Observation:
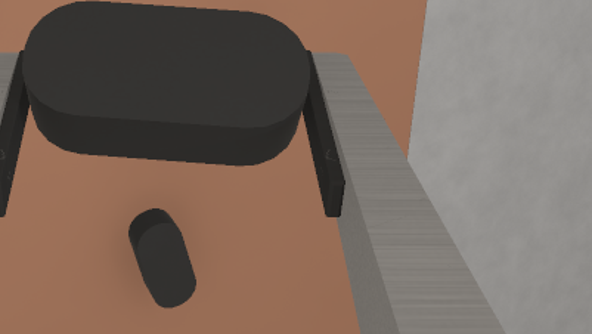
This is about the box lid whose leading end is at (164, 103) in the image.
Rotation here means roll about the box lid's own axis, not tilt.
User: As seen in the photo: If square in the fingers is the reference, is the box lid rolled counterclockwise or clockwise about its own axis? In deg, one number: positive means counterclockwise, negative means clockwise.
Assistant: -4.3

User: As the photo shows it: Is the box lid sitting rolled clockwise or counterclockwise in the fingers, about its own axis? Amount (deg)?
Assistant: clockwise, 4.3°

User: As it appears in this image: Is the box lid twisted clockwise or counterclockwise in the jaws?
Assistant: clockwise
